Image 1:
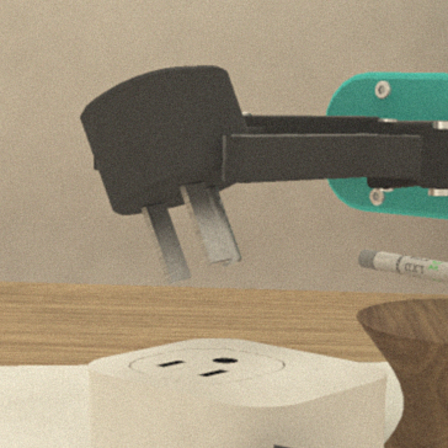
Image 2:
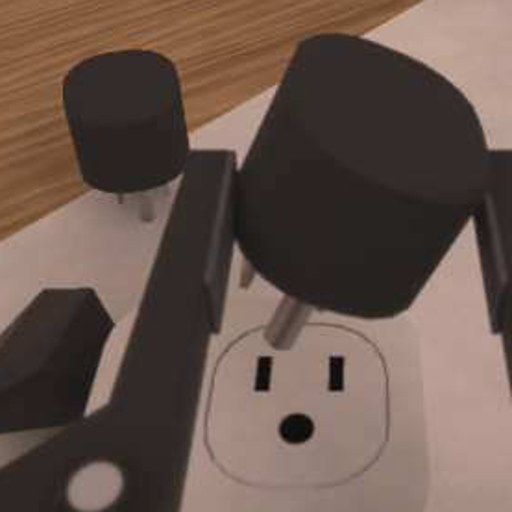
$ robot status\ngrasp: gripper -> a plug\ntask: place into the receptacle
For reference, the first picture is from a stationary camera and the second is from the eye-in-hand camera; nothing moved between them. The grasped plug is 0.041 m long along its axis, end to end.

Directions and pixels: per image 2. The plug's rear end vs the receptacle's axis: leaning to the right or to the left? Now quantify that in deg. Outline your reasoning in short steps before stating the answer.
Lower end at x=279, y=311
30 mm back along its center line: x=361, y=166
If it were straight, that would be at x=267, y=157
The difference has a component of 94.2 px to the right
At about 7.48 px/mm, that's 94.2 / 7.48 = 12.6 mm
Its rear end leans asin(12.6 / 30) = 25° that way, so its lower end points to the left
Answer: 25° right
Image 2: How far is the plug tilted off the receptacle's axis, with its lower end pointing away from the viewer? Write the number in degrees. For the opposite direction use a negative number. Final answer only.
0
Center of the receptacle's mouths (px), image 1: x=207, y=364
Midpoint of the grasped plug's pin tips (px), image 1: x=215, y=268
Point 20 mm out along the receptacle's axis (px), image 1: x=208, y=275
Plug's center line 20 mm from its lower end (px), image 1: x=184, y=181
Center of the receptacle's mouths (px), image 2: x=298, y=398
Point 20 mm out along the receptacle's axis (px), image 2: x=293, y=318
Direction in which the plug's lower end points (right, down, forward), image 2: [-0.42, 0.75, 0.51]
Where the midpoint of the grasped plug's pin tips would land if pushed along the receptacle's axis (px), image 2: x=286, y=397
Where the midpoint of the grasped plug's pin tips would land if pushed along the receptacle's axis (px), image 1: x=214, y=366
